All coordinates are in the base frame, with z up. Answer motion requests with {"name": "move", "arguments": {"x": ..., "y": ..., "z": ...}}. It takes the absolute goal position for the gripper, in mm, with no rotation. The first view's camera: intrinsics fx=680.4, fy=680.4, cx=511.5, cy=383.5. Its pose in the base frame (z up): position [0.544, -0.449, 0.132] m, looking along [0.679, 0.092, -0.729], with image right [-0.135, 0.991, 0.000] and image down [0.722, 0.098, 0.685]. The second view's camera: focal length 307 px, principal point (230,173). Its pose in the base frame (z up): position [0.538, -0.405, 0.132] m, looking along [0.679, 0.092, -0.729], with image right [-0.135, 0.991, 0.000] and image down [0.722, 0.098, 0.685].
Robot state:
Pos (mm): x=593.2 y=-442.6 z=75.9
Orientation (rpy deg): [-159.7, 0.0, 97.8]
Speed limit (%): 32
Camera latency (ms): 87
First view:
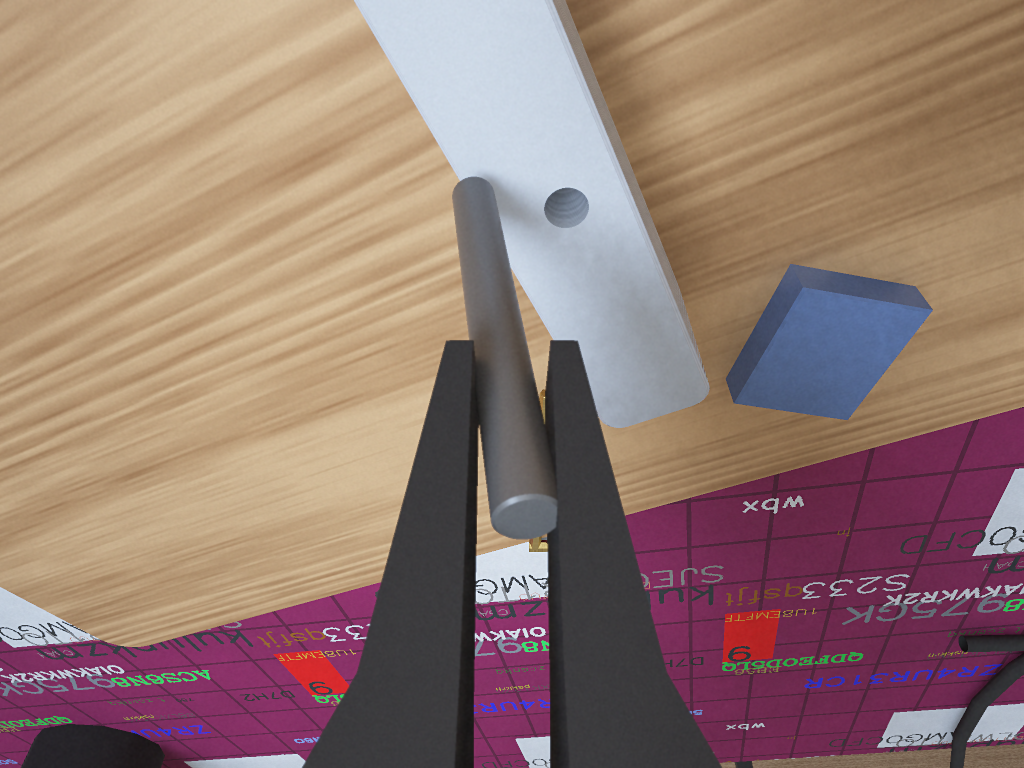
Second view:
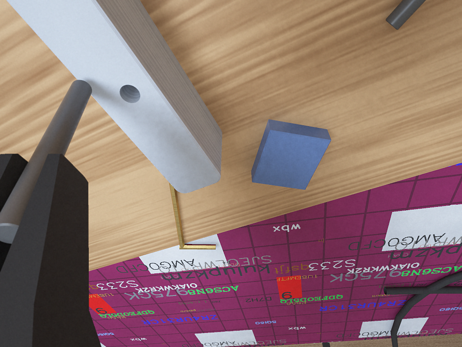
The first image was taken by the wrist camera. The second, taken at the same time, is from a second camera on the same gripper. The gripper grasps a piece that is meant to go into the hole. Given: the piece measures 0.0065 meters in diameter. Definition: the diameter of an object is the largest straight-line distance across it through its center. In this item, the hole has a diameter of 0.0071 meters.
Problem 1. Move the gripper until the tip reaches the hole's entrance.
{"name": "move", "arguments": {"x": 595.1, "y": -427.6, "z": 72.7}}
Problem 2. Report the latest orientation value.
[-159.7, 0.0, 97.8]
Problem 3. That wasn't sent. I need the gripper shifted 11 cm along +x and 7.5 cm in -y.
{"name": "move", "arguments": {"x": 703.2, "y": -517.6, "z": 75.9}}
